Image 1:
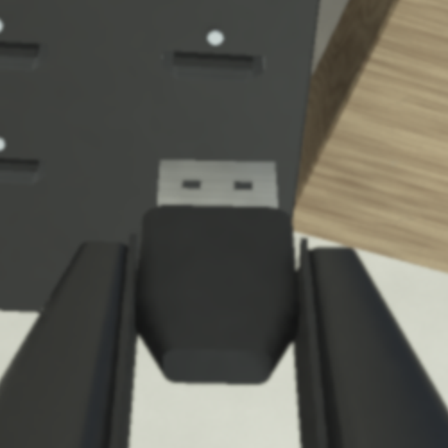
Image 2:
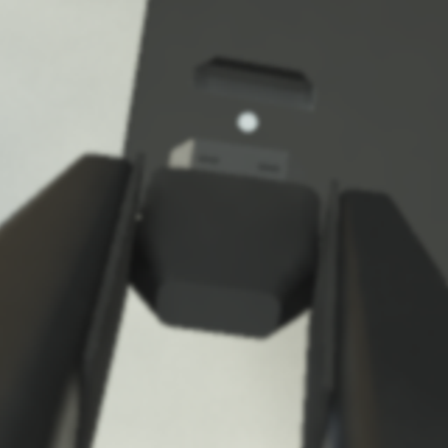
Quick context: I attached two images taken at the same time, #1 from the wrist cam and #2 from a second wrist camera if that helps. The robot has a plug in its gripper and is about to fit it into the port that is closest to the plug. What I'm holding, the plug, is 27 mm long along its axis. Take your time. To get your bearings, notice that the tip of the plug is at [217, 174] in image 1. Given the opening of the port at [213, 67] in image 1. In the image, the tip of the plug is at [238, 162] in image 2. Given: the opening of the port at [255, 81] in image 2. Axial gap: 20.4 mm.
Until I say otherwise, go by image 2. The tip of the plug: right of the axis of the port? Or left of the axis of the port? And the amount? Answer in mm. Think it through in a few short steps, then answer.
Tip at [238, 162], port at [255, 81]
Gap along the axis ≈ 20.4 mm
Pushed straight in, it lands at [250, 77]
Its miss has a component of 5.2 px left
Scale that way ≈ 8.71 px/mm
Offset = 5.2 / 8.71 = 0.6 mm
Final answer: Left, 0.6 mm
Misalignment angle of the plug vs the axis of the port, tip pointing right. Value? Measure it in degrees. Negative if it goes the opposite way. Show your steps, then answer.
Tip at [238, 162]
20 mm back along its center line: [223, 266]
If it were straight, that would be at [223, 266]
The difference has a component of 0.0 px left
At about 10.72 px/mm, that's 0.0 / 10.72 = 0.0 mm
Its rear end leans asin(0.0 / 20) = 0° that way
Final answer: 0
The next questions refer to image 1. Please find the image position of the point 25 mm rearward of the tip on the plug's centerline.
[217, 347]
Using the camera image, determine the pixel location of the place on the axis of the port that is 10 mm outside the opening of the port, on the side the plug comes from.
[212, 114]
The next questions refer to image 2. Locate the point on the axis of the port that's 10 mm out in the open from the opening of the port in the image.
[250, 121]
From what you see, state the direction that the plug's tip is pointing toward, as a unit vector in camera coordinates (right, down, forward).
[0.03, -0.36, 0.93]
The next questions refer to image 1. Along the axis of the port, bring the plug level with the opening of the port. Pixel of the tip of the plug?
[217, 70]
